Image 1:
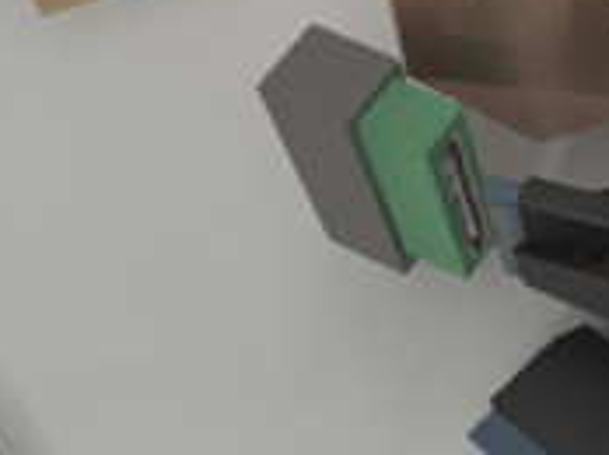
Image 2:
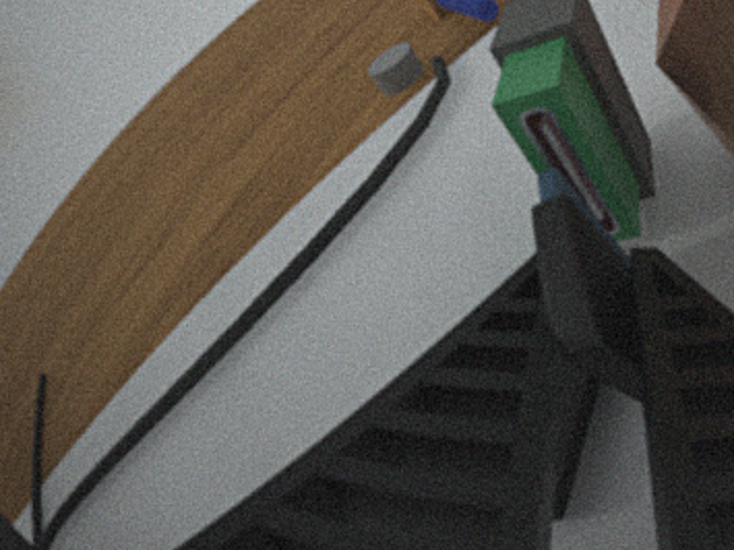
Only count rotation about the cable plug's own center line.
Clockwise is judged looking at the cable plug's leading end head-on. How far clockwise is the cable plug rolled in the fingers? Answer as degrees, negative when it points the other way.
+24

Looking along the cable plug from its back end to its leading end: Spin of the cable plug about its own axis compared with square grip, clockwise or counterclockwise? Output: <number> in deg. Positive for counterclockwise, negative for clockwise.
+24

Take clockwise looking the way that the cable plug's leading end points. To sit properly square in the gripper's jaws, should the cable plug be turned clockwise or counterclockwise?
clockwise
